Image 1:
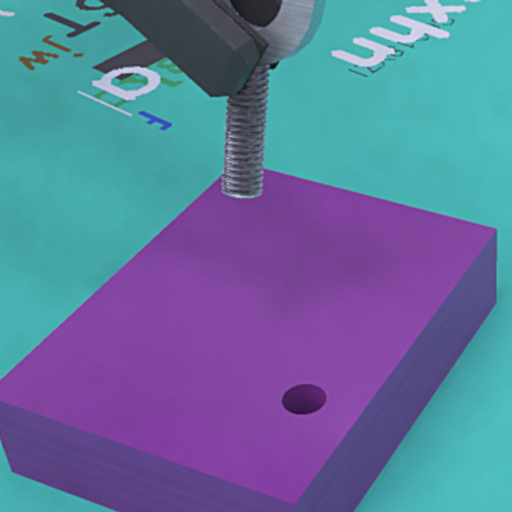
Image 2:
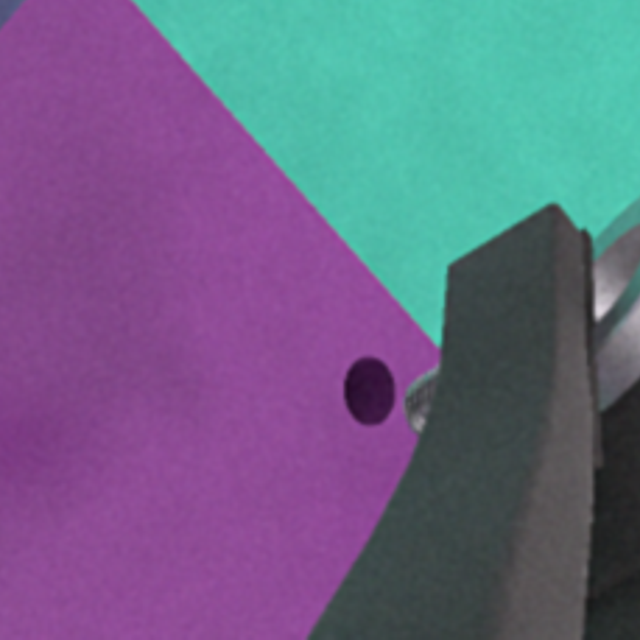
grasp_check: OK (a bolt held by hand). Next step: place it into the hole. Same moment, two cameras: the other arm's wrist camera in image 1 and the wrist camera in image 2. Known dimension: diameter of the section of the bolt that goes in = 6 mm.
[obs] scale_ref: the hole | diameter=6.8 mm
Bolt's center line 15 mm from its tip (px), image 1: (247, 92)
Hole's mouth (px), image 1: (304, 399)
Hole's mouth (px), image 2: (369, 391)

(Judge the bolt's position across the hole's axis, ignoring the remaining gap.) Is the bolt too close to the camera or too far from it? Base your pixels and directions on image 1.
Too far

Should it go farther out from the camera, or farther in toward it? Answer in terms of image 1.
Farther in toward the camera, 16 mm.
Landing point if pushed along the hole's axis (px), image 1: (263, 334)
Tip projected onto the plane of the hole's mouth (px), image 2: (233, 431)
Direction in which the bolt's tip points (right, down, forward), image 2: [-0.52, 0.45, 0.72]

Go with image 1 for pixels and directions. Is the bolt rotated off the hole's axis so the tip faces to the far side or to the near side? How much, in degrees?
14° to the near side
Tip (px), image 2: (432, 410)
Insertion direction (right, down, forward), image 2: [-0.72, 0.23, 0.66]
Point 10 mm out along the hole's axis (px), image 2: (438, 382)

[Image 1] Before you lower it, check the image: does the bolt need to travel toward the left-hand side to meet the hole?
No

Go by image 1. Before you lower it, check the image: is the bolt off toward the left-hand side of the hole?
Yes
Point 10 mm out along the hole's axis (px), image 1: (298, 349)
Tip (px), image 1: (241, 192)

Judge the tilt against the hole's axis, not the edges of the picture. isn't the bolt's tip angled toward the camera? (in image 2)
no
